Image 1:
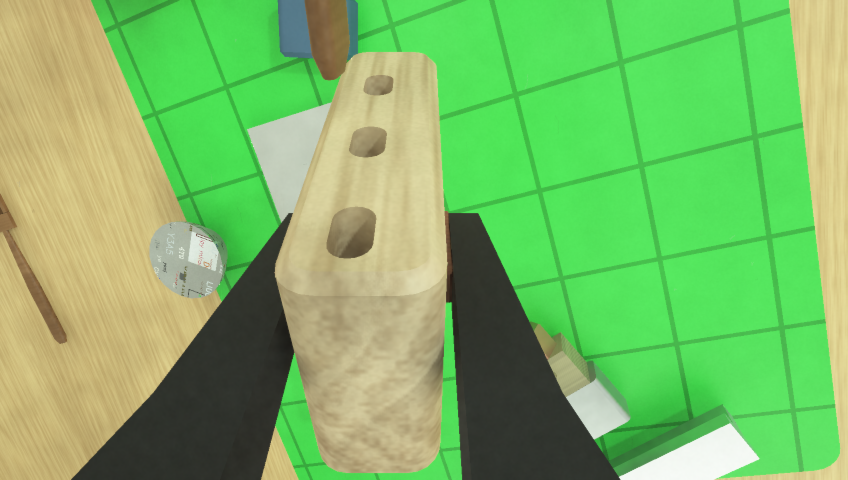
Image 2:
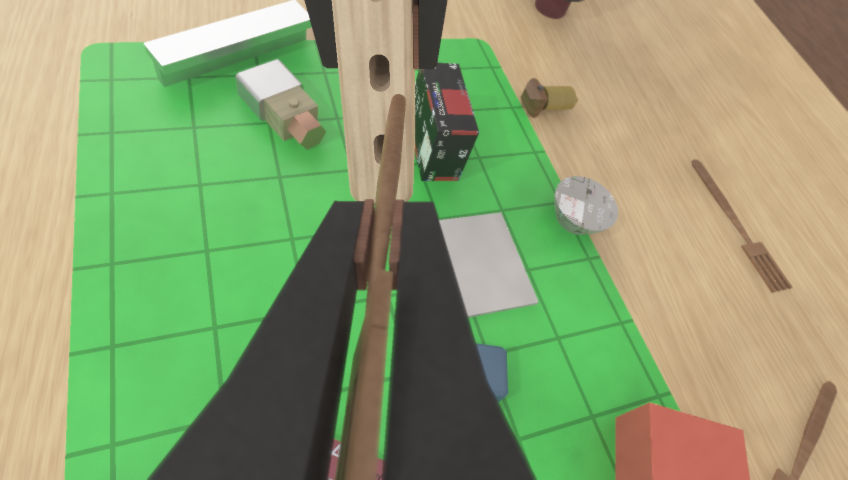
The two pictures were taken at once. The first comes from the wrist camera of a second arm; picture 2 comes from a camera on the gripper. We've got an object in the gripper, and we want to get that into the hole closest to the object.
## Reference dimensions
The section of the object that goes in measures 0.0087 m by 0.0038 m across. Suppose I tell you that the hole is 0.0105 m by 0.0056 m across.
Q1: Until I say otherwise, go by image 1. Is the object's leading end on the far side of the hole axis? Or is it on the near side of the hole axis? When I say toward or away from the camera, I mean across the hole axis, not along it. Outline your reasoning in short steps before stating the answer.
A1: Image 1: leading end at (334, 74), hole at (368, 141)
Image 2: leading end at (397, 103), hole at (379, 73)
Let g be the gap along the axis, d the offset away from image 1's camera, and s the offset to the right in image 1
s ≈ -4.4 mm
In image 1 it looks 10.6 mm out along the axis: 0.89 g + 0.46 d + 0.01 s = 10.6
In image 2 it looks 6.4 mm out along the axis: 0.34 g + 0.86 d + 0.37 s = 6.4
Solving: g = 9.0 mm, d = 5.8 mm
=> Far side
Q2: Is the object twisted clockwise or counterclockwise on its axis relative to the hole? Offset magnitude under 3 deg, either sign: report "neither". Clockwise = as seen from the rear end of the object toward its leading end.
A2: Clockwise
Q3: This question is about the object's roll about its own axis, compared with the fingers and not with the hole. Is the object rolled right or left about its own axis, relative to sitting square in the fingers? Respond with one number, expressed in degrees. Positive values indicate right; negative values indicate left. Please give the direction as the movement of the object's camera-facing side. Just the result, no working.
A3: -15
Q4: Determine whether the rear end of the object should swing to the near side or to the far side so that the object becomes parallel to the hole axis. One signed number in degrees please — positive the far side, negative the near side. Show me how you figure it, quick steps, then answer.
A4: Leading end at (334, 74)
10 mm back along its center line: (326, 5)
If it were straight, that would be at (326, 5)
The difference has a component of 0.0 px to the near side
At about 1.79 px/mm, that's 0.0 / 1.79 = 0.0 mm
Its rear end leans asin(0.0 / 10) = 0° that way
=> 0
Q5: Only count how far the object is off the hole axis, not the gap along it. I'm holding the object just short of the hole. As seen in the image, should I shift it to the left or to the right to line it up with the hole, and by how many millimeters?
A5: To the right, 4.4 mm
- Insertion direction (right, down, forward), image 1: [0.00, 0.78, 0.62]
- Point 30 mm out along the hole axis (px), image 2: (369, 118)
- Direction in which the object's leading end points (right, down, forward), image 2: [0.00, -0.61, 0.80]
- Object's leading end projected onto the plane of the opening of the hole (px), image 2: (398, 91)
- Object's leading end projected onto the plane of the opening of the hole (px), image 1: (340, 127)
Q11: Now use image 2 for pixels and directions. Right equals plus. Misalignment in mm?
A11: 6.1 mm
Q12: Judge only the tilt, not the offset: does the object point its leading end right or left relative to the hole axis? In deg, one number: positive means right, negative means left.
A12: 0
